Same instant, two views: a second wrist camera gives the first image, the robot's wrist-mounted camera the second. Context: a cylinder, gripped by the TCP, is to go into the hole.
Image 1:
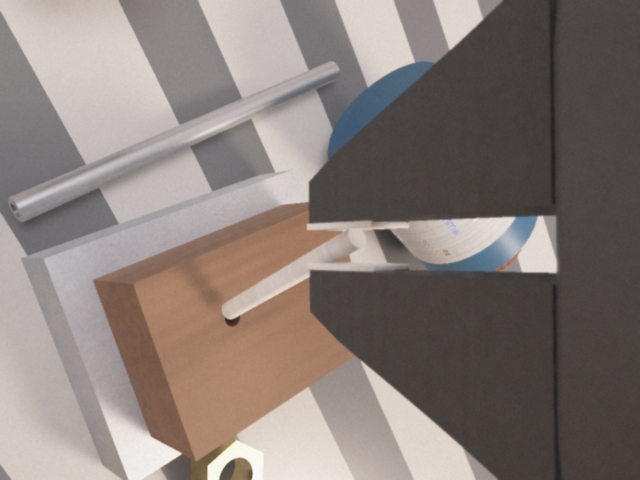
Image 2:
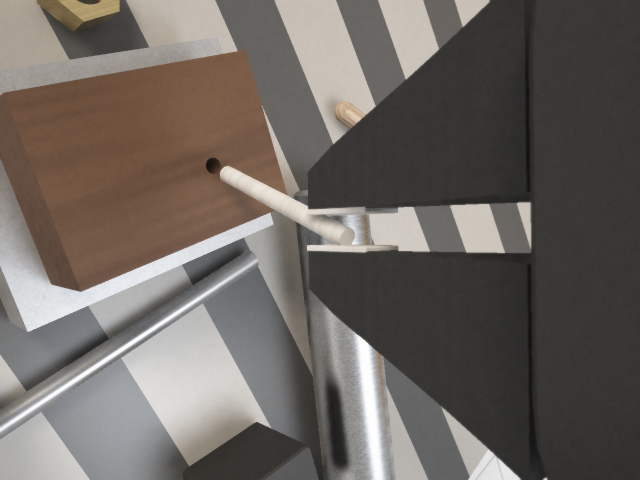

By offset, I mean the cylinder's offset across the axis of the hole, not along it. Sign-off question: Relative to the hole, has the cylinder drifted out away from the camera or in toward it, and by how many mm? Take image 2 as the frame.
Out away from the camera, 1.9 mm
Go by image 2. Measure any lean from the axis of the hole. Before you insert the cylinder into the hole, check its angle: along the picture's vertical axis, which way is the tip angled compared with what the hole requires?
Up
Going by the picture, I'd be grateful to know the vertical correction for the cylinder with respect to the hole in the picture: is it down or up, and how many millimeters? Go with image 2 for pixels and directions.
Up, 2.6 mm
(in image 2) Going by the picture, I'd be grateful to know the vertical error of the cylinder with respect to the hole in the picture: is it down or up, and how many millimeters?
Down, 2.6 mm
